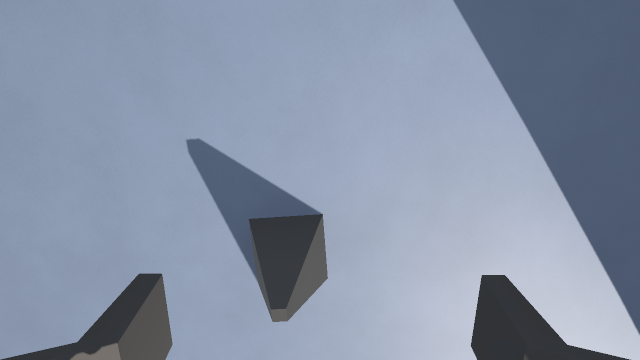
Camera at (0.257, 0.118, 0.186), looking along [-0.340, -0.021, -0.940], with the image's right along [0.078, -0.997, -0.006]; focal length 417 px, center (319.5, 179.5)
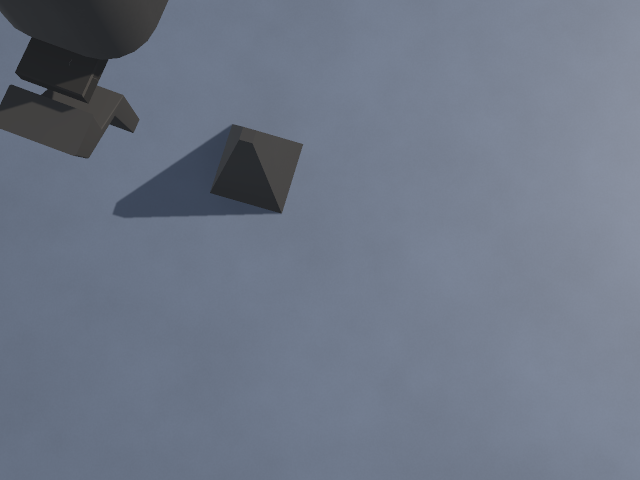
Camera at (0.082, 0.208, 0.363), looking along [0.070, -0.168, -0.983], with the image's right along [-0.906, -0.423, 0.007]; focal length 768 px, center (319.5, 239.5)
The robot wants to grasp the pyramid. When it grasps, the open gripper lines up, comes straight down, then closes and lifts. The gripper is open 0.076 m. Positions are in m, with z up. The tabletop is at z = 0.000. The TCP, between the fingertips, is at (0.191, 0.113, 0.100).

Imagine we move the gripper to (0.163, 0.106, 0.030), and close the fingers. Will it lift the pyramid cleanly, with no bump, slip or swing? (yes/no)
yes

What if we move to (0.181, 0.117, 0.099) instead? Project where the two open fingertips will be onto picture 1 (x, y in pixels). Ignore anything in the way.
(156, 340) and (452, 341)

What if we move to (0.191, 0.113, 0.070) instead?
(201, 249) and (442, 250)

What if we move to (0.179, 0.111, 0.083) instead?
(197, 309) and (454, 310)

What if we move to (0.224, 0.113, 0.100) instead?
(160, 188) and (506, 189)

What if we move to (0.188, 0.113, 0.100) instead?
(168, 320) and (473, 321)
